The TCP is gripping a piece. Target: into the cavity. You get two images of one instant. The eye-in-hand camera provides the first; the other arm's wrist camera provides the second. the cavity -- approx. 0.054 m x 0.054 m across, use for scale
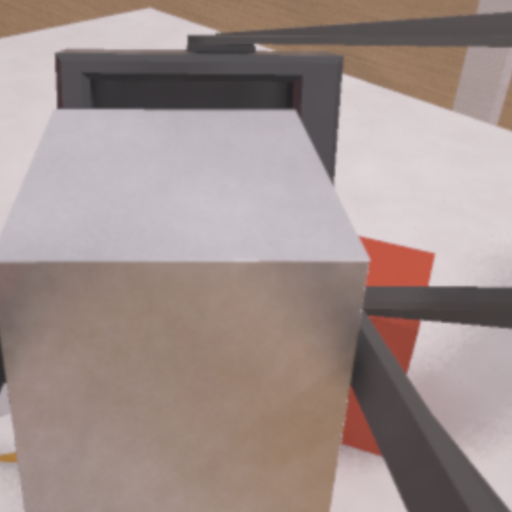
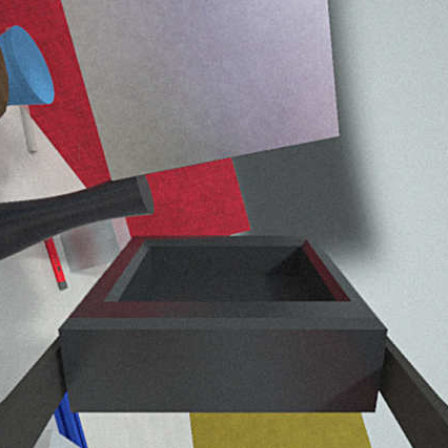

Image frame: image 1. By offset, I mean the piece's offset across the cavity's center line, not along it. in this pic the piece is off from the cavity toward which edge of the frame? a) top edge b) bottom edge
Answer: b
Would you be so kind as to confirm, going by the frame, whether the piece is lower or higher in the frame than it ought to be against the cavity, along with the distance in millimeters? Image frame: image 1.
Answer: Lower, 0.9 mm
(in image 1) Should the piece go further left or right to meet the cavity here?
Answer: right
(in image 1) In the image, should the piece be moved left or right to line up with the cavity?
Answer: Right
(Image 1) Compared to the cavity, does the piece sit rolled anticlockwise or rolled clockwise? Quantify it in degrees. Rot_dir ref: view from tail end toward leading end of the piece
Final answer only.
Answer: 0.0 deg
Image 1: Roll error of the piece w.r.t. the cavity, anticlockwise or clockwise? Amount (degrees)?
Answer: 0.0 deg
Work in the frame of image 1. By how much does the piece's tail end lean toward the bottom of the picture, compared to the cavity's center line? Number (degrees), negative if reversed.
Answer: 10.8
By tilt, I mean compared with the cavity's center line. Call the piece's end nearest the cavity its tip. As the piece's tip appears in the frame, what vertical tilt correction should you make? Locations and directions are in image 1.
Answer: Tip tilted down
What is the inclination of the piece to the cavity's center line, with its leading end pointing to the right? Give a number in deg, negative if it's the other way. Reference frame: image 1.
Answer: -1.0
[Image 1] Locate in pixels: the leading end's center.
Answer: [174, 218]
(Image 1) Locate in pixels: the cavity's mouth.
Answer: [191, 182]
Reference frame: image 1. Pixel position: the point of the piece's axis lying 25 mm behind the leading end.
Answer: [176, 274]
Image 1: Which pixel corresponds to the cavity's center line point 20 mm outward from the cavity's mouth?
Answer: [192, 200]
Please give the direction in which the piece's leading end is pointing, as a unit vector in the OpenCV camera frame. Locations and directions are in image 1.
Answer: [-0.04, -0.49, 0.87]
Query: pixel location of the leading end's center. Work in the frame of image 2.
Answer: [223, 150]
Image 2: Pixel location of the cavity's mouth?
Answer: [226, 263]
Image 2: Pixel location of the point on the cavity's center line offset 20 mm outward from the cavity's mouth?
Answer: [226, 196]
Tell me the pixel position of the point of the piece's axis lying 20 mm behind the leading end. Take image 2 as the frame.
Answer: [209, 72]
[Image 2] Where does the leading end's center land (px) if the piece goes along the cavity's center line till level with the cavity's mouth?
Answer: [223, 259]
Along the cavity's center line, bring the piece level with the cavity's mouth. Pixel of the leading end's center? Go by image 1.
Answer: [175, 185]
